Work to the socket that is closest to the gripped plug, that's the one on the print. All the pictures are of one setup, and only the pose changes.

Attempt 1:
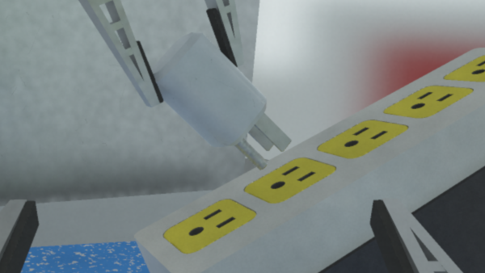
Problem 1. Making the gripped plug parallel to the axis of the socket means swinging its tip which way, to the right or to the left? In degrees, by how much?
left, 24°
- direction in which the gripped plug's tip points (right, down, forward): [0.69, 0.67, 0.26]

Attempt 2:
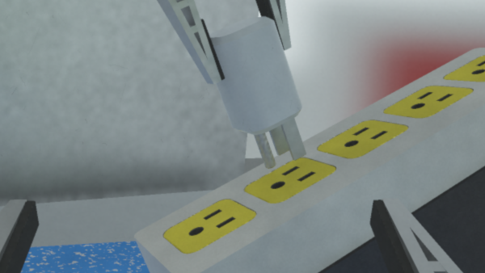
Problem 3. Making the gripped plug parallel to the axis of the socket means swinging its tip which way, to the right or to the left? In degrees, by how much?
0°
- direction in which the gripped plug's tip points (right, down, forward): [0.34, 0.90, 0.26]

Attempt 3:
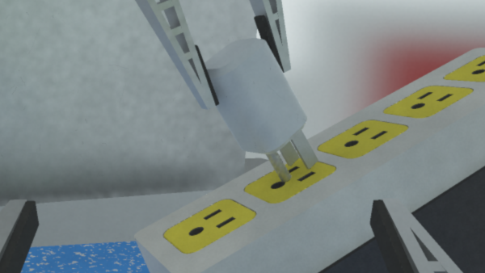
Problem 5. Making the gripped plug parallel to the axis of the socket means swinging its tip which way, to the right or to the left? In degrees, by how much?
left, 10°
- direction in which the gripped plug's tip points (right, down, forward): [0.50, 0.80, 0.33]

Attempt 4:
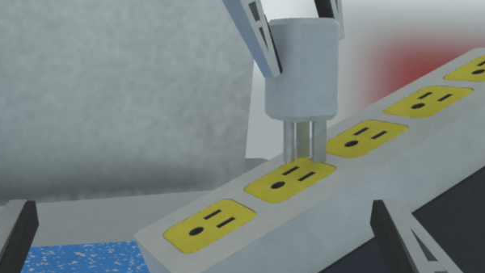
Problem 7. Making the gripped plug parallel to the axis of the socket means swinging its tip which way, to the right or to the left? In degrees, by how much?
right, 19°
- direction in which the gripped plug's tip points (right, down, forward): [0.01, 0.99, 0.12]

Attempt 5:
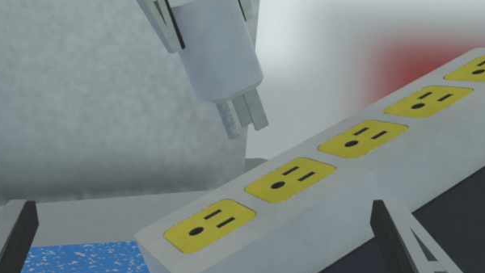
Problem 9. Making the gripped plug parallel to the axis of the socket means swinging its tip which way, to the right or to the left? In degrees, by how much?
0°
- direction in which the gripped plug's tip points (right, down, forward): [0.34, 0.90, 0.26]

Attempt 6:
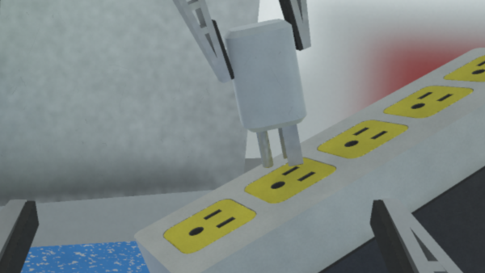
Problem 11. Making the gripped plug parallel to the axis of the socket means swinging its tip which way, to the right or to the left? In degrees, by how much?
right, 8°
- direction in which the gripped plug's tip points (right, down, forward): [0.20, 0.96, 0.21]

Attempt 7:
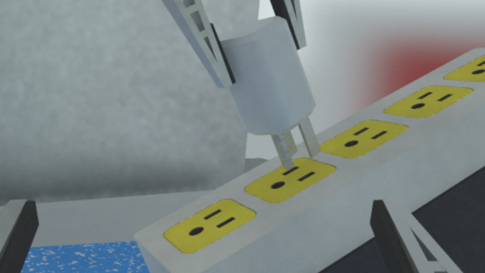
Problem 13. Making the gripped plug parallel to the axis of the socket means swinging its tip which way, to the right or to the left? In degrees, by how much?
left, 2°
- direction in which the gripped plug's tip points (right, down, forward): [0.37, 0.89, 0.27]

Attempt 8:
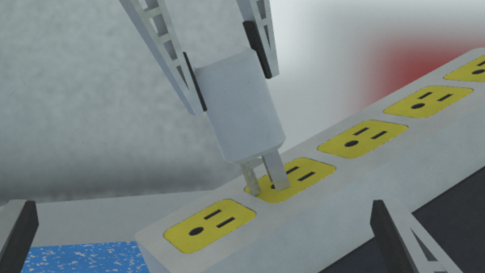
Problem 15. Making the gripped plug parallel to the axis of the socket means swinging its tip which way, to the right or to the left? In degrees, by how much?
0°
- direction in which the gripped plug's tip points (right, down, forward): [0.35, 0.91, 0.23]
